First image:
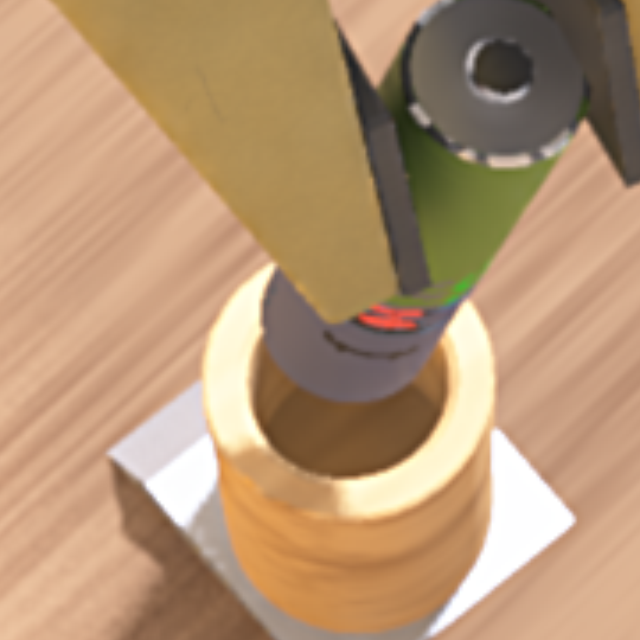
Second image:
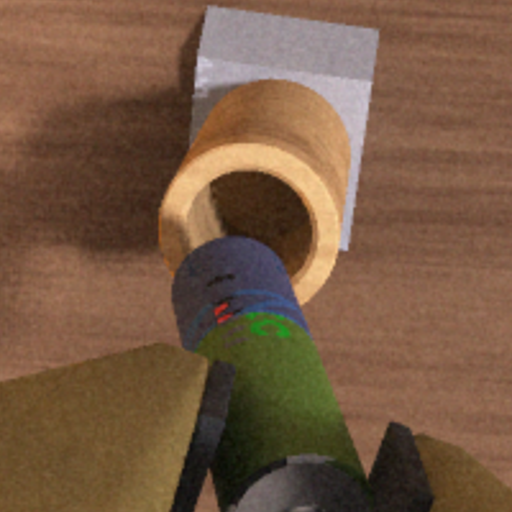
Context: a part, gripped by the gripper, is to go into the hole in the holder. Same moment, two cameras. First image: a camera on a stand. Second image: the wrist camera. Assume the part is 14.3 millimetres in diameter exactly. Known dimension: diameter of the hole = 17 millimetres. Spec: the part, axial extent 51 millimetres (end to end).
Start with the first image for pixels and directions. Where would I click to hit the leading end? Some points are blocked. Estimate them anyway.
(346,320)
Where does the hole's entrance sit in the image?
(347,379)
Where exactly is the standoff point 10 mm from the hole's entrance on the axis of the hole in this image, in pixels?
(344,346)
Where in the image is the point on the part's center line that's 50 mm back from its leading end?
(497,74)
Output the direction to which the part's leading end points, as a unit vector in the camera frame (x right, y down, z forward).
[-0.34, 0.41, 0.85]
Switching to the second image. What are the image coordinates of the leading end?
(230,290)
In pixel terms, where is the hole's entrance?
(248,234)
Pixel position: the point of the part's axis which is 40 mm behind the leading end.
(283,465)
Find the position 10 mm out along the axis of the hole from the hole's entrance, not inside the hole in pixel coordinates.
(240,258)
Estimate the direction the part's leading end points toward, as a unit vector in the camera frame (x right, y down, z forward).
[-0.17, -0.54, 0.83]
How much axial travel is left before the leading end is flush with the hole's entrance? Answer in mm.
20.1 mm
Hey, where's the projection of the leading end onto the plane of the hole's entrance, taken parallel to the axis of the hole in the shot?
(246,240)
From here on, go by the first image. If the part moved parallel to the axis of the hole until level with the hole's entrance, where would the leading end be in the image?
(352,387)
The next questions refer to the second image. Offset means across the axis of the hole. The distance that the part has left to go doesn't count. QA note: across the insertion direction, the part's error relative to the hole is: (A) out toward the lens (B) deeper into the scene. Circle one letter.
B
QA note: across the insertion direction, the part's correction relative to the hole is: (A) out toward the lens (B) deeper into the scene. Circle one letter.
A
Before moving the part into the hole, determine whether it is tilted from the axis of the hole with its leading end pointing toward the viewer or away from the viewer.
toward
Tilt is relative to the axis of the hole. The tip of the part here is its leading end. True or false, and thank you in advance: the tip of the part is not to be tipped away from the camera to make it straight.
False
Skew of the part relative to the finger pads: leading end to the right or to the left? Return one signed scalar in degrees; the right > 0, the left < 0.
-15
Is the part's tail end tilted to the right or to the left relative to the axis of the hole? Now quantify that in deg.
right, 15°
